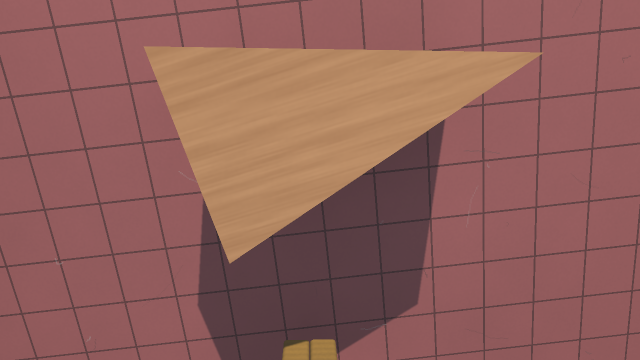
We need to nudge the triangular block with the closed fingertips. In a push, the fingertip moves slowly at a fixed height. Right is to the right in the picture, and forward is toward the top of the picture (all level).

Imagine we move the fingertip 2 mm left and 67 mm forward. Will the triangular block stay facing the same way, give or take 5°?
No

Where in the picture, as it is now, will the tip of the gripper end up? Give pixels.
(300, 119)
